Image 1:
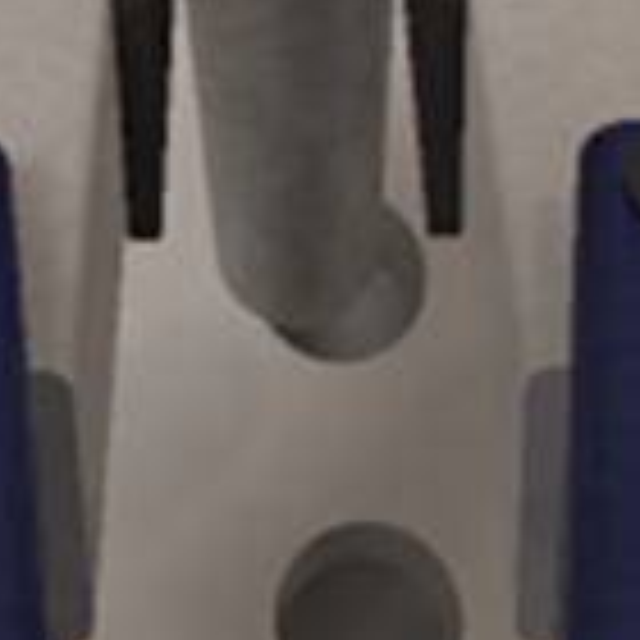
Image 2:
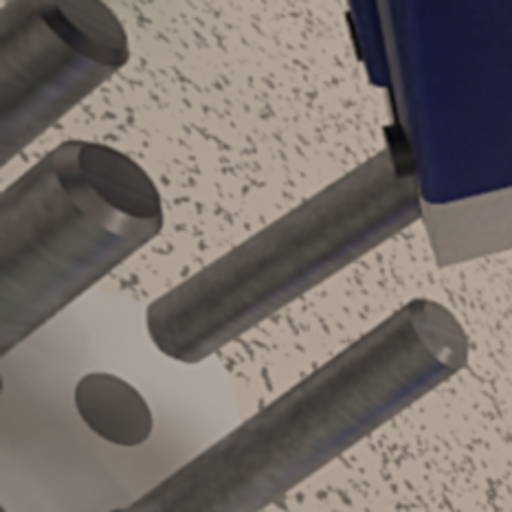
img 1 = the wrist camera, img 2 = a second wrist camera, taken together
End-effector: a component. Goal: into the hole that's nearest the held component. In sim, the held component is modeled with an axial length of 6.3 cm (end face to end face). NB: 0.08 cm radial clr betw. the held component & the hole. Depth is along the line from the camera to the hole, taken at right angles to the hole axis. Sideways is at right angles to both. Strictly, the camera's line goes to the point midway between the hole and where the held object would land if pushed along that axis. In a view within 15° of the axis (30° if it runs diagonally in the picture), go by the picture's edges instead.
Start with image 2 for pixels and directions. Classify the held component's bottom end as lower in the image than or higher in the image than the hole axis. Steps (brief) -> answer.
Leading end at (169, 336), hole at (114, 408)
Gap along the axis ≈ 11.8 mm
Pushed straight in, it lands at (100, 388)
Its miss has a component of 24.6 px up in the image
Scale that way ≈ 8.39 px/mm
Offset = 24.6 / 8.39 = 2.9 mm
Answer: higher
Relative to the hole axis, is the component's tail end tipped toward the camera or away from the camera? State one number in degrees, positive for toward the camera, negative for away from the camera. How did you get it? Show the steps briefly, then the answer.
Leading end at (169, 336)
30 mm back along its center line: (369, 205)
If it were straight, that would be at (354, 195)
The difference has a component of 6.2 px away from the camera
At about 3.38 px/mm, that's 6.2 / 3.38 = 1.8 mm
Its tail end leans asin(1.8 / 30) = 3° that way, so its leading end points toward the camera
Answer: -3
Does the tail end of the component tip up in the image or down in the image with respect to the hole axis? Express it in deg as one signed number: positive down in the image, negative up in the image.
4
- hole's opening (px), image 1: (338, 273)
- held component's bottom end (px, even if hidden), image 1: (297, 252)
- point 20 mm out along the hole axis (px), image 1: (343, 178)
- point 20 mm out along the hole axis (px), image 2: (232, 319)
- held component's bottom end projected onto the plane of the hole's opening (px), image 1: (298, 302)
